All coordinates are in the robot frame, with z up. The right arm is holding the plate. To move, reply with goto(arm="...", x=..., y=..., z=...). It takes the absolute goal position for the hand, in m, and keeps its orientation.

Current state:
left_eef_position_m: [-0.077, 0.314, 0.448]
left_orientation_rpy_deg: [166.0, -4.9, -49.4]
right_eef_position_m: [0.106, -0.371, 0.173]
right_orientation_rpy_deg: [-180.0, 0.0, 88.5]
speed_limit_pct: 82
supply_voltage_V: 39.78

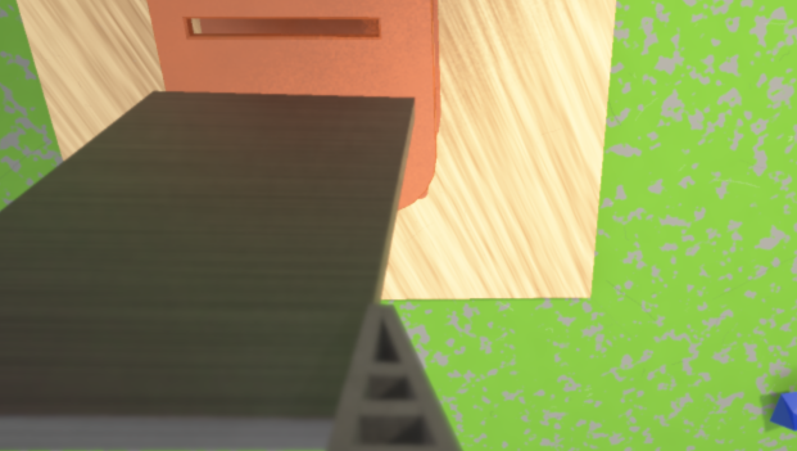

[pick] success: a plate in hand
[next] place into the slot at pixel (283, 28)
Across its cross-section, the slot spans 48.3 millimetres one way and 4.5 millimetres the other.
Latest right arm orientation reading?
[-180.0, 0.0, 88.5]
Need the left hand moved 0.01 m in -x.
goto(arm="left", x=-0.087, y=0.314, z=0.448)
